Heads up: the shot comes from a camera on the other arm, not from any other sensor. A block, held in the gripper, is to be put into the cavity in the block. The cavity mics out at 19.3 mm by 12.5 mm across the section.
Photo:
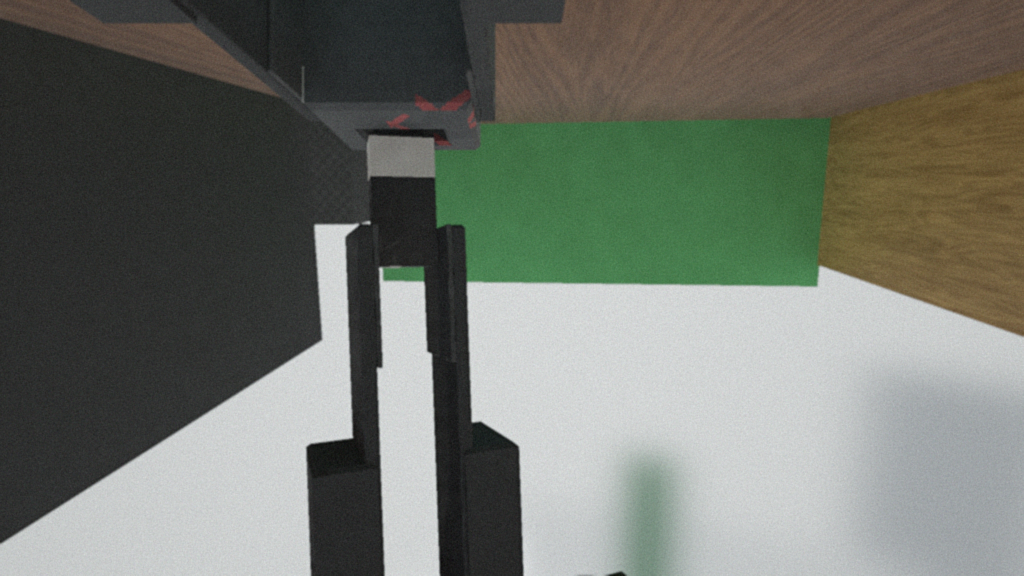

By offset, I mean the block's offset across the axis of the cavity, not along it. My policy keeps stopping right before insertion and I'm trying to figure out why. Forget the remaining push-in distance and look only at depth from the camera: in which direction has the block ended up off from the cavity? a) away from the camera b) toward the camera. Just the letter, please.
b
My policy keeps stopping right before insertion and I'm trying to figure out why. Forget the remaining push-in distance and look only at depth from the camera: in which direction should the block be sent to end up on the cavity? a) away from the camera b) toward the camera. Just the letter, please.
a
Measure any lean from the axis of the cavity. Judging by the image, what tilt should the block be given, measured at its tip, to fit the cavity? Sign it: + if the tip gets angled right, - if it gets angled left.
2.2°
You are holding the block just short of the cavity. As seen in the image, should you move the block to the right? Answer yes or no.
Yes
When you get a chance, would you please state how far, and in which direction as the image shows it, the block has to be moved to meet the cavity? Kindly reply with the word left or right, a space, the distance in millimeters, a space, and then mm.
right 1 mm
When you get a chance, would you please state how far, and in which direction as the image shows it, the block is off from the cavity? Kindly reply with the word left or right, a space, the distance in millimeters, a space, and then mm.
left 1 mm
